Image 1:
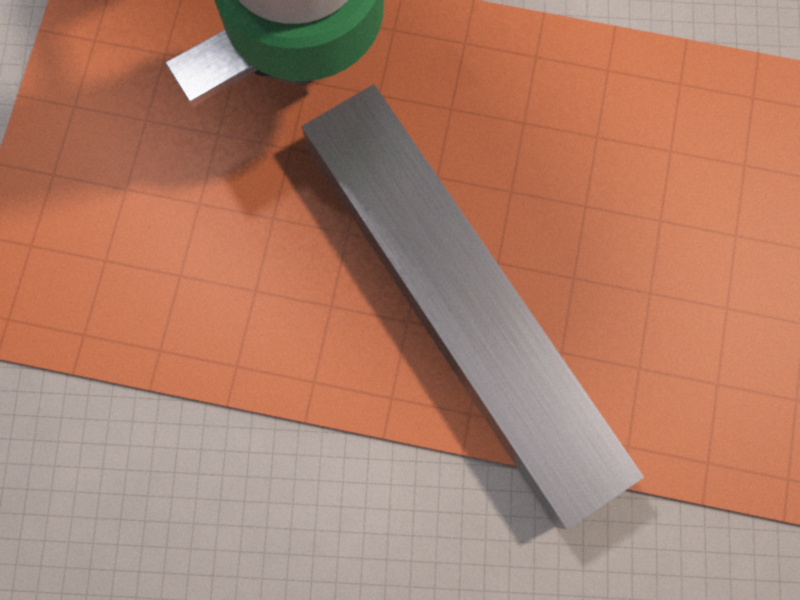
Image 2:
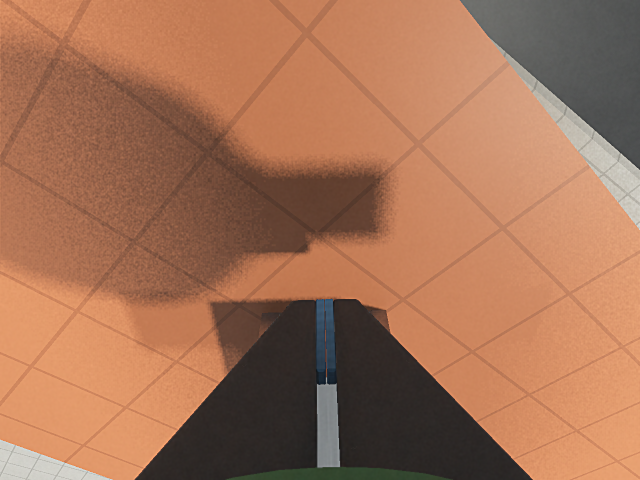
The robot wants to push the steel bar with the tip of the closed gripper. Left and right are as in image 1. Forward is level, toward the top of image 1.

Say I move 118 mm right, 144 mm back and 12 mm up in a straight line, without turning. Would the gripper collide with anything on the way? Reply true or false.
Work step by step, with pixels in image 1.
Path of the gripper's tip: (315, 74) to (565, 353)
Height above the table: 21 mm to 33 mm
After 19 mm, a finger hits the steel bar at (335, 106).
Answer: true
